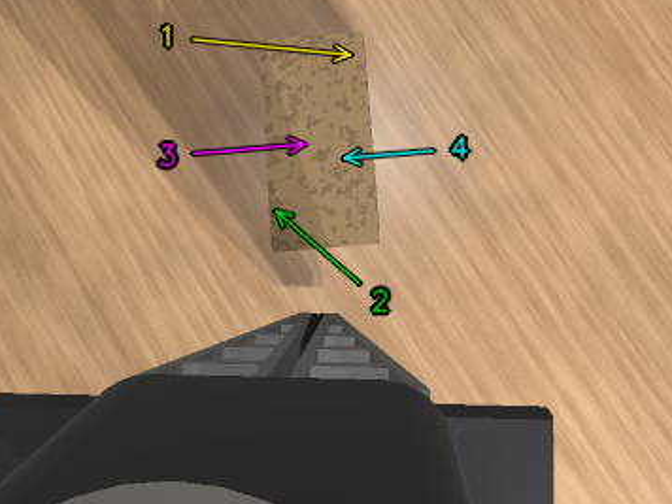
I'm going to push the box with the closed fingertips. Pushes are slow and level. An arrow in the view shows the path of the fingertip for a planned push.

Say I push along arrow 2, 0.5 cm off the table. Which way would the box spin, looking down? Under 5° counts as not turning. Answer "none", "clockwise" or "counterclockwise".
clockwise
